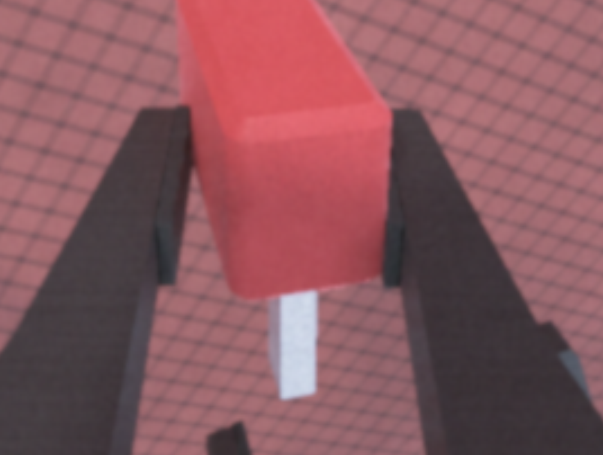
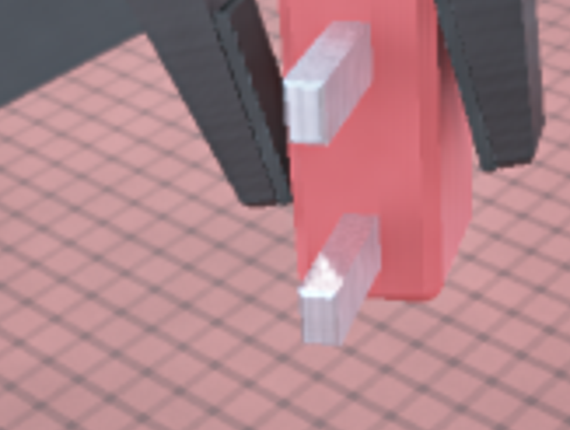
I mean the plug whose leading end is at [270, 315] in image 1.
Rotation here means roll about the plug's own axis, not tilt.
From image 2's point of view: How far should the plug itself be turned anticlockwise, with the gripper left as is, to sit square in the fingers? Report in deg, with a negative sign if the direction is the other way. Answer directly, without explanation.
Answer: 14
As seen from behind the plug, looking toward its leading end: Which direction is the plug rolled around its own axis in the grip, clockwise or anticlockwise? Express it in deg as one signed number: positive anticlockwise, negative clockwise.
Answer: 14
